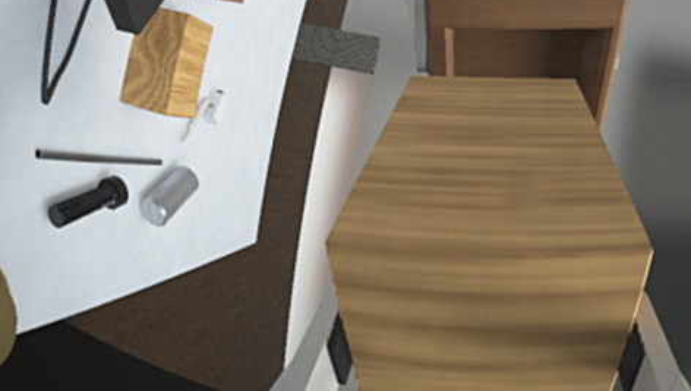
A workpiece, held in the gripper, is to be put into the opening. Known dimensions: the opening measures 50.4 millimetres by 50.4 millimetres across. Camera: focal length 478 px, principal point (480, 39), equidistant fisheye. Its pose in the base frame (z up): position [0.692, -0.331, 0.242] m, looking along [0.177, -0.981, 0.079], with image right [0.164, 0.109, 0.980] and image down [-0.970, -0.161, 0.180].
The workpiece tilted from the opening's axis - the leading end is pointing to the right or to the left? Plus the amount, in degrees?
1° right
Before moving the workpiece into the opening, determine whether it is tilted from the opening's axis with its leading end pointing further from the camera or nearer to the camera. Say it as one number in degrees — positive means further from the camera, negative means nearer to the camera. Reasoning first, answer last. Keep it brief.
If it were straight, the workpiece would be seen about 46° from end-on
It's seen about 27° from end-on
Its tail end leans 46 - 27 = 19° nearer to the camera, so its leading end points further from the camera
Final answer: 19
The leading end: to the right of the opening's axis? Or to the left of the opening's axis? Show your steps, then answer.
Leading end at (491, 150), opening at (525, 94)
Gap along the axis ≈ 24.4 mm
Pushed straight in, it lands at (488, 100)
Its miss has a component of 38.3 px to the left
Scale that way ≈ 2.88 px/mm
Offset = 38.3 / 2.88 = 13.3 mm
Final answer: Left
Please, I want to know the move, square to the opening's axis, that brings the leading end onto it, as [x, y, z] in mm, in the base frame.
[4.1, 2.7, 12.4]
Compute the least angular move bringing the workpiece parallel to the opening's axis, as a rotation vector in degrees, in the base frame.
[6, 4, 18]
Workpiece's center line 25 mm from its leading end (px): (490, 193)
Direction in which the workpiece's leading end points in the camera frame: [0.03, -0.24, 0.97]
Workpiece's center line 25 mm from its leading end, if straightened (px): (495, 215)
